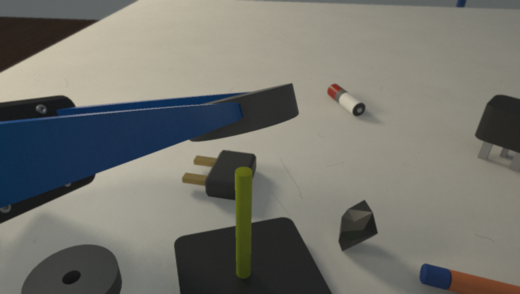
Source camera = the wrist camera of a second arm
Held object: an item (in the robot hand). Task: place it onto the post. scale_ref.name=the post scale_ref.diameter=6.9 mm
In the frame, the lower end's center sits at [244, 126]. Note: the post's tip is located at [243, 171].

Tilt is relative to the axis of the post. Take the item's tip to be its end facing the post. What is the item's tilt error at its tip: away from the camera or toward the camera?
The tip is off by 22° toward the camera.
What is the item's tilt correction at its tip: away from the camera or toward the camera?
The tip needs 22° away from the camera.
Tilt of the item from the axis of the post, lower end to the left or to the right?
Right
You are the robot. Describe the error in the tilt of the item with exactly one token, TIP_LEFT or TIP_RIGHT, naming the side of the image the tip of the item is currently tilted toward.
TIP_RIGHT
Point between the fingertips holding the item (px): [261, 102]
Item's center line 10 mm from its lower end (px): [237, 99]
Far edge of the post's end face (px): [243, 166]
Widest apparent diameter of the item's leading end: 112 px
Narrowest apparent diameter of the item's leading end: 12 px
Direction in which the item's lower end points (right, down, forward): [0.23, 0.96, 0.17]
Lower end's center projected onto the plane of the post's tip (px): [244, 171]
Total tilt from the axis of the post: 26°
